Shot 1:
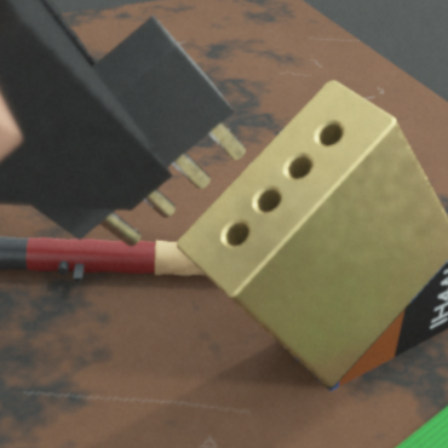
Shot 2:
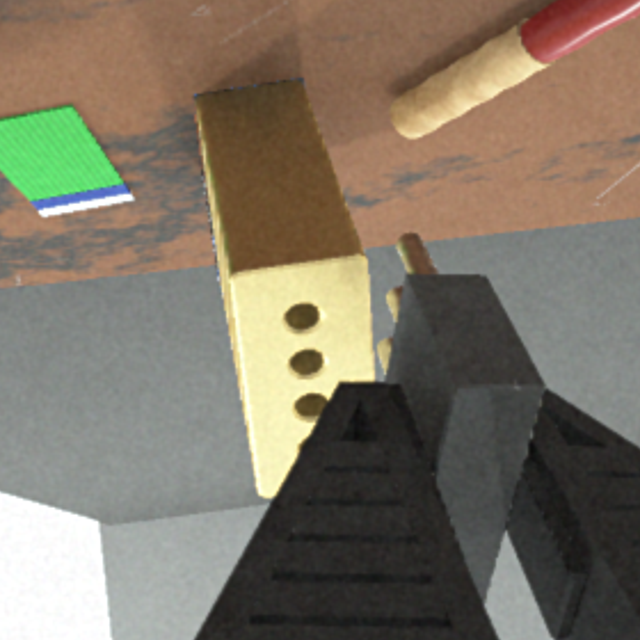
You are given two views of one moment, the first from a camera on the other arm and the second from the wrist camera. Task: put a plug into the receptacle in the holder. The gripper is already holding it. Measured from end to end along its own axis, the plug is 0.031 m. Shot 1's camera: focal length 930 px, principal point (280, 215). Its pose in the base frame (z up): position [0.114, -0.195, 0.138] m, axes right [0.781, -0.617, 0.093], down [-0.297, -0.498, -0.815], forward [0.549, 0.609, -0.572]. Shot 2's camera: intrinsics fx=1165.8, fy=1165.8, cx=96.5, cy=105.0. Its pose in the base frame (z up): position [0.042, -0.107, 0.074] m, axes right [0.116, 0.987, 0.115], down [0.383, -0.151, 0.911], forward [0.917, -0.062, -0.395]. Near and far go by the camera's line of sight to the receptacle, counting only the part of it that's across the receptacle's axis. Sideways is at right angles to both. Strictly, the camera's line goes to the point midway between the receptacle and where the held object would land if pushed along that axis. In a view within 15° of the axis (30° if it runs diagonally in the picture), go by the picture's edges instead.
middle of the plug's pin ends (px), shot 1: (185, 195)
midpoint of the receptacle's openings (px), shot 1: (283, 182)
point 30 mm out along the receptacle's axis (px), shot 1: (203, 82)
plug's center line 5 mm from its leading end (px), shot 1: (170, 182)
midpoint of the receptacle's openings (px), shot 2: (310, 386)
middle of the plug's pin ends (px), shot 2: (393, 322)
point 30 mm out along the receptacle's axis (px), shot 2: (357, 573)
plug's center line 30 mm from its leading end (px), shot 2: (466, 503)
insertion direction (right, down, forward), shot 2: [-0.02, -0.50, 0.87]
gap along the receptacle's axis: 4 mm
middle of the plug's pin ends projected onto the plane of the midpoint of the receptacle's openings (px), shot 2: (385, 300)
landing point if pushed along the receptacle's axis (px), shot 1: (196, 207)
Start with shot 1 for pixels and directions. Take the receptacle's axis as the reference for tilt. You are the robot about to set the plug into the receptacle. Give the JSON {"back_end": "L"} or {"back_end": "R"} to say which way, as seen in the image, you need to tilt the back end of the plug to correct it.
{"back_end": "R"}
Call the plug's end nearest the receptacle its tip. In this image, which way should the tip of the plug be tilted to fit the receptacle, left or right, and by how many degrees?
Left, 2 degrees
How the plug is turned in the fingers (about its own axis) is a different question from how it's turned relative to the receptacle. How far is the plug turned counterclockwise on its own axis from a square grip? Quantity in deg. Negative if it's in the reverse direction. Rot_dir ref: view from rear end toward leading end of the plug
0
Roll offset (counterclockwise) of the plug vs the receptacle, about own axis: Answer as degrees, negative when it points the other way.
-12
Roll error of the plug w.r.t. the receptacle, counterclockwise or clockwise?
clockwise
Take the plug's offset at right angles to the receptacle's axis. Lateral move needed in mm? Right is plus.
14 mm
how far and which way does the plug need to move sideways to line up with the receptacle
14 mm right
